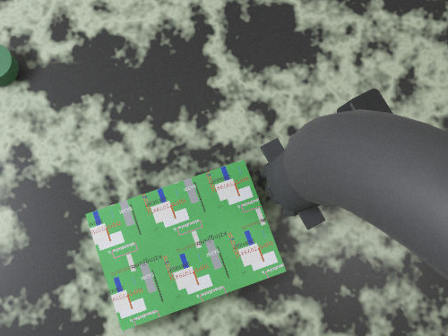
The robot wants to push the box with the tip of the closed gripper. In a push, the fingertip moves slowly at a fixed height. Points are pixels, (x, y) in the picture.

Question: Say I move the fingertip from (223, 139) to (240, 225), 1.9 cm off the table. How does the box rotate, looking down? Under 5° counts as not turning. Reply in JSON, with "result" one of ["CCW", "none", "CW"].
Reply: {"result": "CW"}
